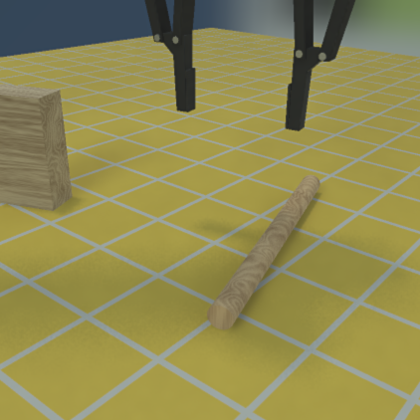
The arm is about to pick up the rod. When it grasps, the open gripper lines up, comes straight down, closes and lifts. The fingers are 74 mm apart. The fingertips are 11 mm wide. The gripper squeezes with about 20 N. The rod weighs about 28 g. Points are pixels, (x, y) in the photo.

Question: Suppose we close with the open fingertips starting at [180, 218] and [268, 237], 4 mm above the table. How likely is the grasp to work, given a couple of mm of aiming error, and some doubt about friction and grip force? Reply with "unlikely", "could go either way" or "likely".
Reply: unlikely
